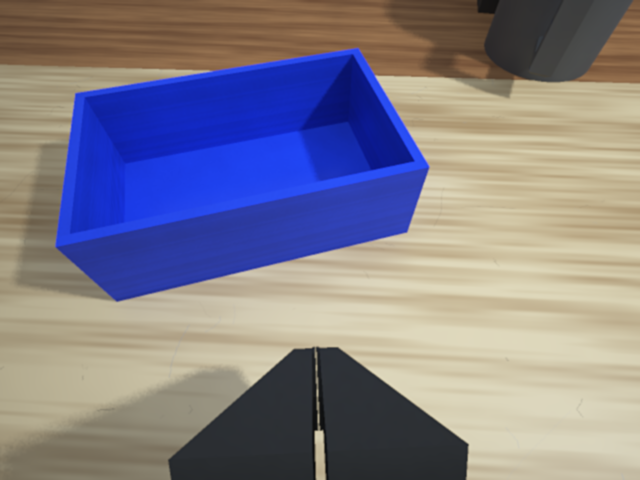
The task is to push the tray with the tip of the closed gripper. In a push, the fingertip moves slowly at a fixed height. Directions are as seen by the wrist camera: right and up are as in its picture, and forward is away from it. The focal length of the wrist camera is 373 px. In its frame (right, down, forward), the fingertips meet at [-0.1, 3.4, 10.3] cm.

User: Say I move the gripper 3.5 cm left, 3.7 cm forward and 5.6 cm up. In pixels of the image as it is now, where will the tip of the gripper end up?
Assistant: [222, 180]

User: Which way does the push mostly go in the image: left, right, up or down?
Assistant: up

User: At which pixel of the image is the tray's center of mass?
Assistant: [248, 173]

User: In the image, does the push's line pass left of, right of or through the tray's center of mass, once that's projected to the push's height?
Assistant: Left of it

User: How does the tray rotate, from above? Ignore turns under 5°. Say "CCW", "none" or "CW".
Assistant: CW

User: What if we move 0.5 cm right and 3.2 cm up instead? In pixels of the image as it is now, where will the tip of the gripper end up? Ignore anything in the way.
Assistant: [335, 245]

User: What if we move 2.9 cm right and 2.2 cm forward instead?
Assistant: [402, 340]

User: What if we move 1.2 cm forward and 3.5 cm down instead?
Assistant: [316, 460]

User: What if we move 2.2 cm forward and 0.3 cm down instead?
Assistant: [316, 349]
